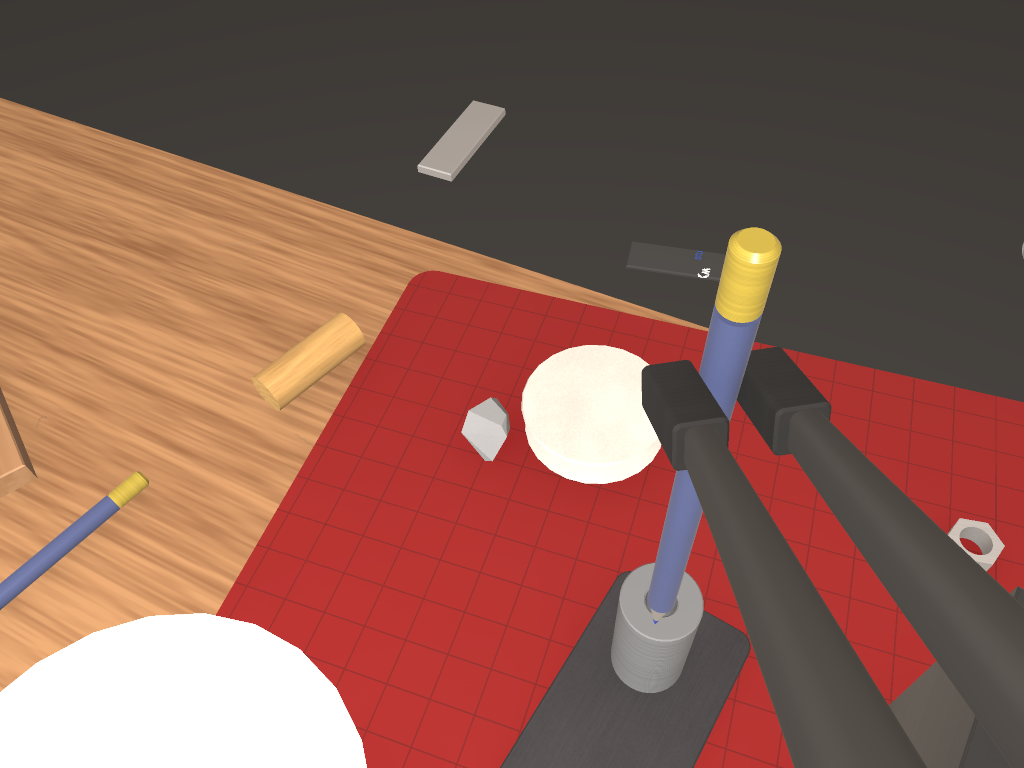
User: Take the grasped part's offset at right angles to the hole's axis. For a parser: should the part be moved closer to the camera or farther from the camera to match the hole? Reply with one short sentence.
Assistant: It should be moved farther from the camera.
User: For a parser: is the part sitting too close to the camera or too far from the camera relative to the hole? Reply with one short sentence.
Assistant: It is too close to the camera.
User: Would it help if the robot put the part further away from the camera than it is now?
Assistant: Yes
